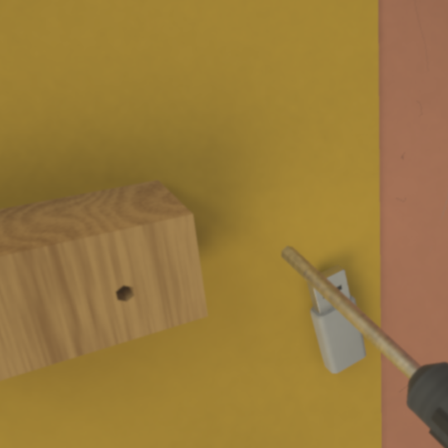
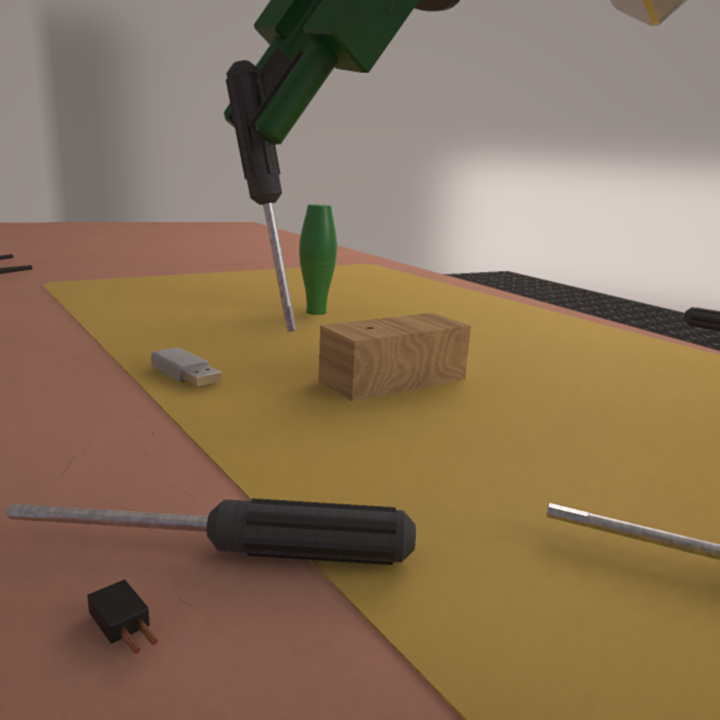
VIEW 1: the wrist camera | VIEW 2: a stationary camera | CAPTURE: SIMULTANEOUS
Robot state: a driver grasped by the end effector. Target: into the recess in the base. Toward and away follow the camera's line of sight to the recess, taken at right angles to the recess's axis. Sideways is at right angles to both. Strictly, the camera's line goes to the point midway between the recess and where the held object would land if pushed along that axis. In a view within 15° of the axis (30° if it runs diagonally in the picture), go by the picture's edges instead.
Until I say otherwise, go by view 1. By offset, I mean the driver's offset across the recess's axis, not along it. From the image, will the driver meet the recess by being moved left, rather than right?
Yes
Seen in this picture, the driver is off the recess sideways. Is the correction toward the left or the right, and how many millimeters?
Toward the left, 34.2 mm
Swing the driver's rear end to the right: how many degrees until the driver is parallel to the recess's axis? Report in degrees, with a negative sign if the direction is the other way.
0
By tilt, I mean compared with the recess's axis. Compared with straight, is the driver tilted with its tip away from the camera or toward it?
It's tilted with its tip toward the camera.
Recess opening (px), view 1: x=125, y=293
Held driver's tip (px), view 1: x=286, y=251
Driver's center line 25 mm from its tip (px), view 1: x=347, y=308
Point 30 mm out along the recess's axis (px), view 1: x=168, y=362
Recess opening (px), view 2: x=369, y=327
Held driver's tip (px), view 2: x=291, y=331
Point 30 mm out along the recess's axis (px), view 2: x=373, y=258
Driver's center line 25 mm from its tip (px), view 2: x=279, y=268
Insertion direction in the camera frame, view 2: [-0.05, 0.95, 0.30]
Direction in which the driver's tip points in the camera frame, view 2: [0.16, 0.97, 0.19]
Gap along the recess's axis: 2.9 mm
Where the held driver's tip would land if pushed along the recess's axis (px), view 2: x=291, y=338
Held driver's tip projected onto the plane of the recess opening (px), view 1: x=281, y=246
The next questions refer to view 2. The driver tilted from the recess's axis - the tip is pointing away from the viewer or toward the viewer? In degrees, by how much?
Toward, 7°
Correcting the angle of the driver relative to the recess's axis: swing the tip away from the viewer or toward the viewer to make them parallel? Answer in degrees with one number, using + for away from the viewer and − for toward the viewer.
7
